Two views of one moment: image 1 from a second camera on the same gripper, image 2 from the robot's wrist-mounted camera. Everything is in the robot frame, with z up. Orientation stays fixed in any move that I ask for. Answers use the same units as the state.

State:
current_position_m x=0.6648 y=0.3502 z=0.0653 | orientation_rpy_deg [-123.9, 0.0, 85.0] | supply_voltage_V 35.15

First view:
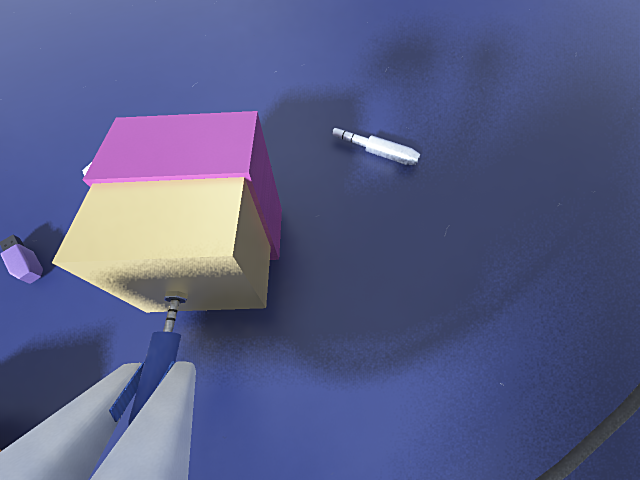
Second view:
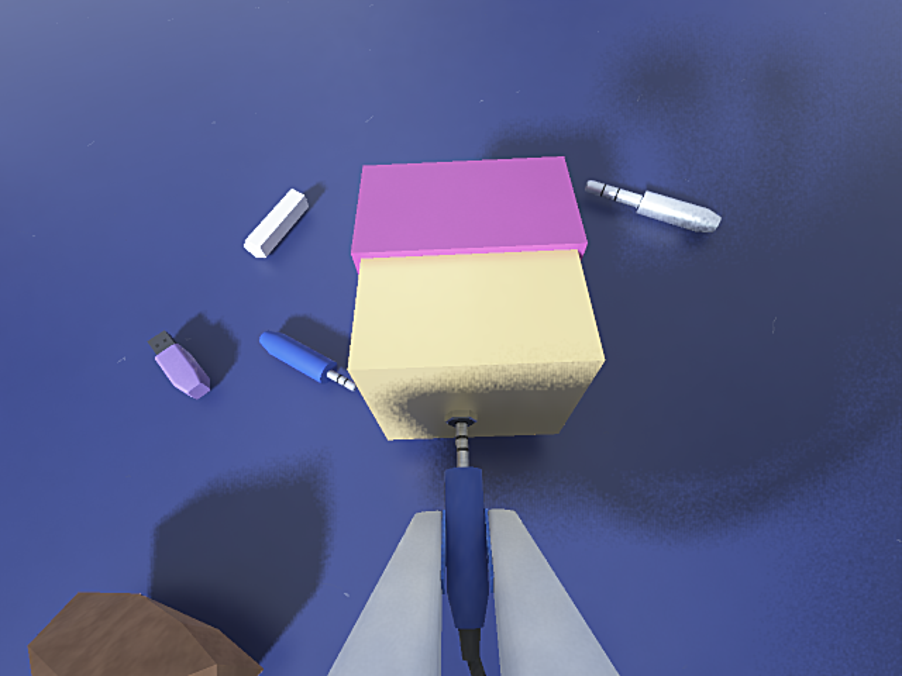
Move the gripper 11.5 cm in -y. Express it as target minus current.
x=0.0000 y=-0.1150 z=0.0000
